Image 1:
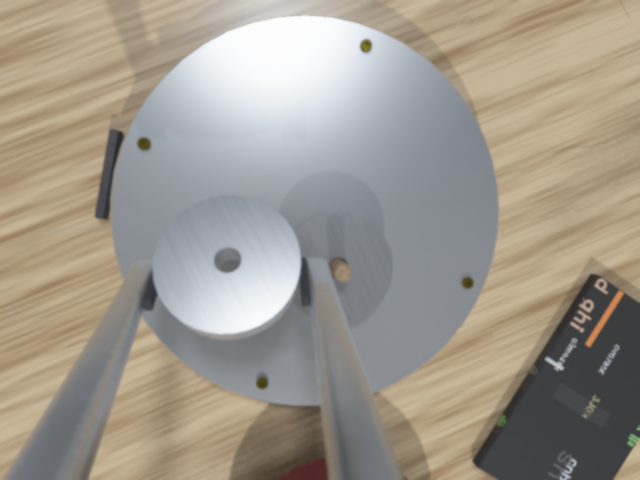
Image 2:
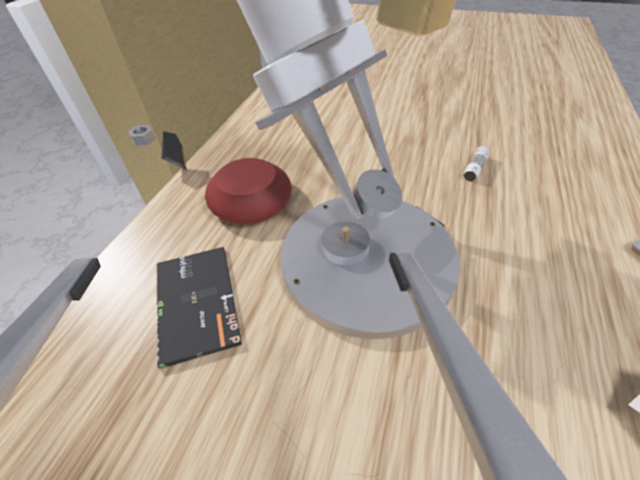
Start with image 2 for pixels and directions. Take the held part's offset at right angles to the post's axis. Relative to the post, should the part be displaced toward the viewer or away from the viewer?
Toward the viewer
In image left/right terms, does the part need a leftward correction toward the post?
Yes
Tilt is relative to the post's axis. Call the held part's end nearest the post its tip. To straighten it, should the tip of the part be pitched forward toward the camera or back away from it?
The tip should be pitched forward toward the camera.
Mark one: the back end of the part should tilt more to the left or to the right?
left
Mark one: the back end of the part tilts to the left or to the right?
right
